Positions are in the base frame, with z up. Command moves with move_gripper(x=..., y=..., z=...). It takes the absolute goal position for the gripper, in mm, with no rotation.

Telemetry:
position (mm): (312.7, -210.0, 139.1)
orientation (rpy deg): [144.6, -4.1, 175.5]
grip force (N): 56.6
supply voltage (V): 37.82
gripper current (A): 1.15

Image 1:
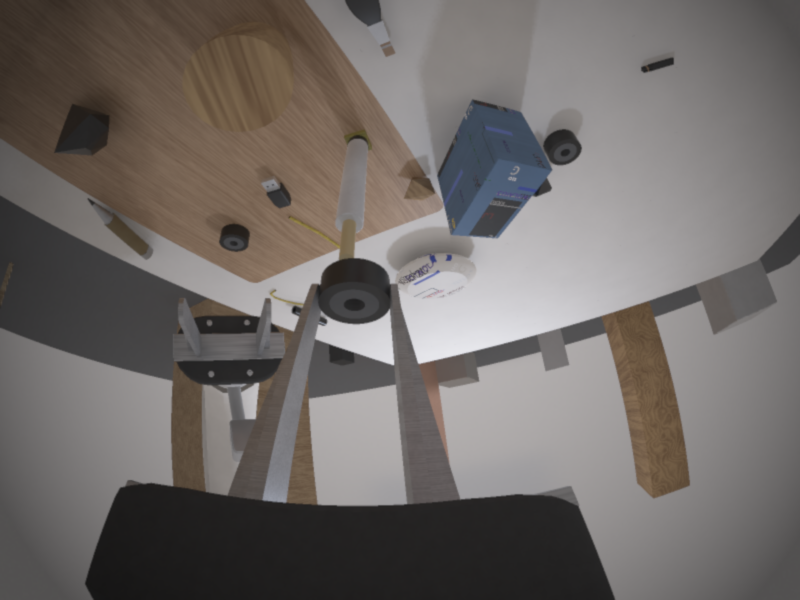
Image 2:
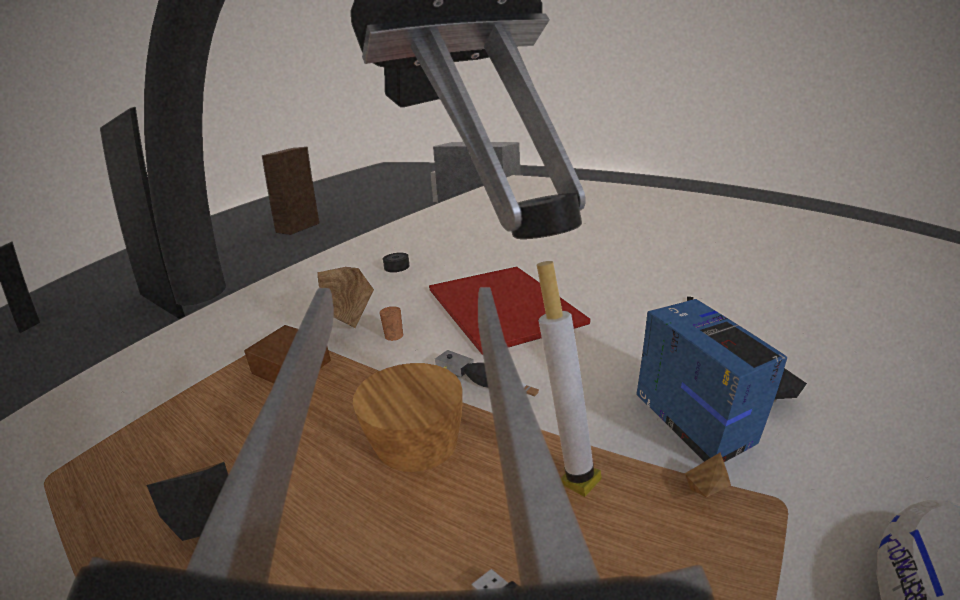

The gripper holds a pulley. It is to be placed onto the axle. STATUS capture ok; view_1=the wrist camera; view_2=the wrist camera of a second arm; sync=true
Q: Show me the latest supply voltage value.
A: 37.82 V

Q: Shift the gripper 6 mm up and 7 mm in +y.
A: move_gripper(x=312.7, y=-203.0, z=145.1)
